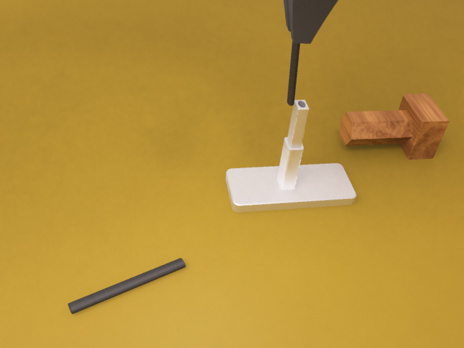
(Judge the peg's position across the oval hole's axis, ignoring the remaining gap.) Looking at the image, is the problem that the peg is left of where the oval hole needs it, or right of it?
It's left of it.

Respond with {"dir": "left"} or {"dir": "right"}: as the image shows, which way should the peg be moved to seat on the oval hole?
{"dir": "right"}

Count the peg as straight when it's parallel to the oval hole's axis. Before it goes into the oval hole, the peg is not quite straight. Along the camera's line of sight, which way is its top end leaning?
Toward the camera

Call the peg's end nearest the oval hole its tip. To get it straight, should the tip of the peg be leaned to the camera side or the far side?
Lean it 5.1° to the camera side.

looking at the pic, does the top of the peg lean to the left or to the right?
left

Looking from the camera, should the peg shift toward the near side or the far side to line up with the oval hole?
Far side
